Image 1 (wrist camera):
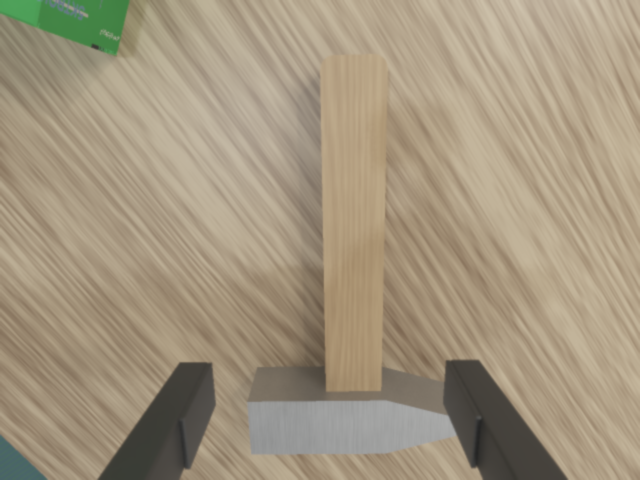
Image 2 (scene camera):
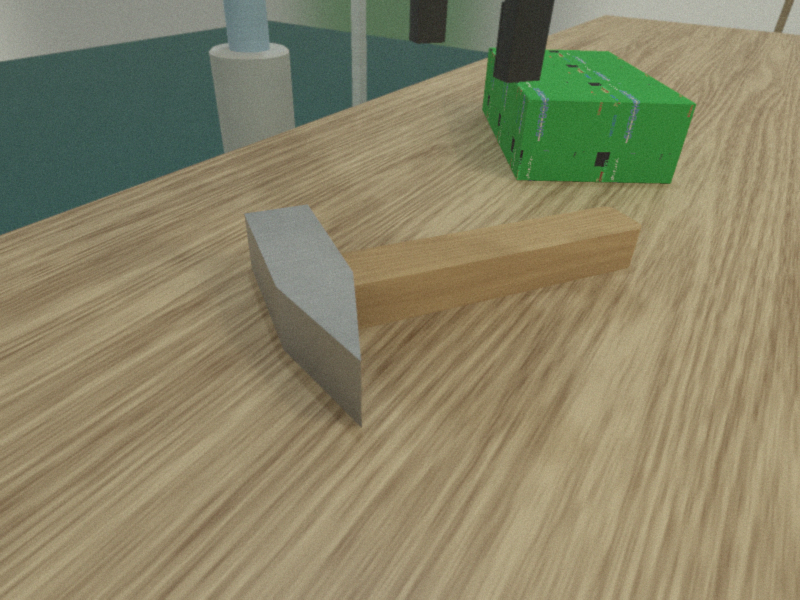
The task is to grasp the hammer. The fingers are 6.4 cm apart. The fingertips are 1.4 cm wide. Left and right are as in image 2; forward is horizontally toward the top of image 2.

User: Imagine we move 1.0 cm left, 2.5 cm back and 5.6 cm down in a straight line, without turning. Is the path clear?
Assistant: Yes.
